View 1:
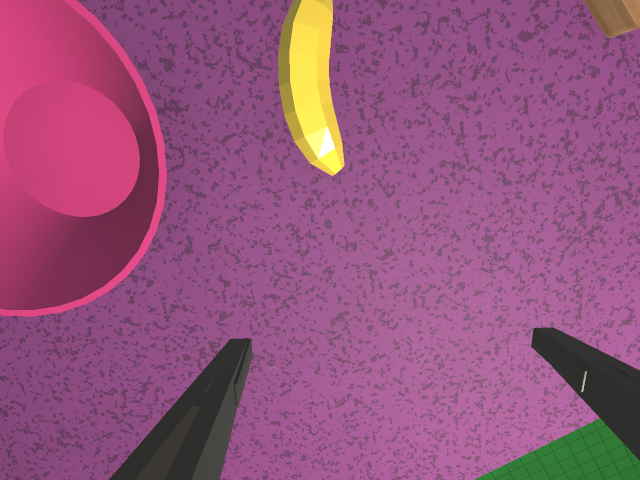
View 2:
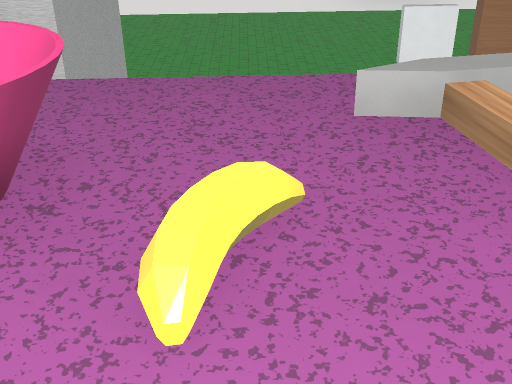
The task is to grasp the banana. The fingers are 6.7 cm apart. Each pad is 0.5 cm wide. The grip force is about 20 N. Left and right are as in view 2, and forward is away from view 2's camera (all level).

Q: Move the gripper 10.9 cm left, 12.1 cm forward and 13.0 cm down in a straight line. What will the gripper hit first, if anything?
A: The bowl
